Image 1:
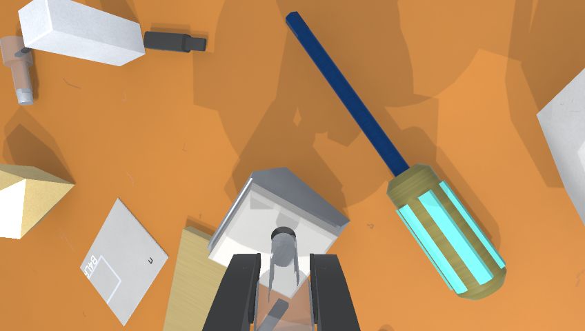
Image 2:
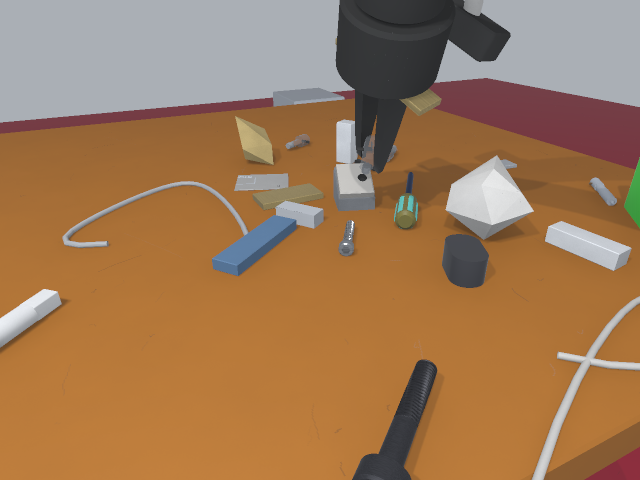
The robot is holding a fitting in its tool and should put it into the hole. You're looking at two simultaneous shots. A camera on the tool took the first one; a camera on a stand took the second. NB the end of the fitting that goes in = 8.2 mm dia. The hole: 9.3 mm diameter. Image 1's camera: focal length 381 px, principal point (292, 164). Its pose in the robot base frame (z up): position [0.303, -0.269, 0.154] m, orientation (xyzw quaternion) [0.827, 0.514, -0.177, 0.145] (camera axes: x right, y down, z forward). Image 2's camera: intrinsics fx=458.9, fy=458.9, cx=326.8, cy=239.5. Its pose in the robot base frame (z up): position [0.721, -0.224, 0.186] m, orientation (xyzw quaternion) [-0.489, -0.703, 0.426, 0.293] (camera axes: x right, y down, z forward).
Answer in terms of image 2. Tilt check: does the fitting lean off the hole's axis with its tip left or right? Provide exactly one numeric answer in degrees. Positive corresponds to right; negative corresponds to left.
-3

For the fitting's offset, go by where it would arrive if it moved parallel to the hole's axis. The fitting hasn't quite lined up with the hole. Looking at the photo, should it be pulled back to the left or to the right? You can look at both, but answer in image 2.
It should be pulled back to the left.

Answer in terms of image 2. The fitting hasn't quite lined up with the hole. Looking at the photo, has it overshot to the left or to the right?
It has overshot to the right.

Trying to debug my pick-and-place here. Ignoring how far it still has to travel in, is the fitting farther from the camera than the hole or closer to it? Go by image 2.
Farther

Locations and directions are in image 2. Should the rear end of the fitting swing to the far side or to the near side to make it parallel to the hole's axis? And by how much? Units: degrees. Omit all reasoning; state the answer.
Near side, 1°
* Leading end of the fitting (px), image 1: (283, 242)
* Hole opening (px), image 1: (283, 237)
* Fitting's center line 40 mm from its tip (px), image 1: (284, 323)
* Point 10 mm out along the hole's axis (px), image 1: (282, 252)
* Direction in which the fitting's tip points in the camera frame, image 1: [-0.03, -0.32, 0.95]
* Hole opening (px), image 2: (362, 177)
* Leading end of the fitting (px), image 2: (365, 171)
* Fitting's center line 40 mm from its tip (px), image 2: (373, 142)
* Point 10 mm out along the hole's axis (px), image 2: (363, 171)
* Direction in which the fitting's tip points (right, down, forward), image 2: [-0.11, 0.52, 0.85]
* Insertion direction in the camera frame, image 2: [-0.06, 0.52, 0.85]
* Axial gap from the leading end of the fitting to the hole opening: 7.5 mm
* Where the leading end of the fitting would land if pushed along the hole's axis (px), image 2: (364, 176)
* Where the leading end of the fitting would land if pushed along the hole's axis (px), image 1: (283, 231)

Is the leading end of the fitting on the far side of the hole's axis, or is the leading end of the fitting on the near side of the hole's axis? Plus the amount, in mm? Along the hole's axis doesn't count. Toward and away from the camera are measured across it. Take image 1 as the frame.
Near side, 2.6 mm

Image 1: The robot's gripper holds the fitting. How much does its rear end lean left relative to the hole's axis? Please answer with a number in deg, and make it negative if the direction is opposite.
-1
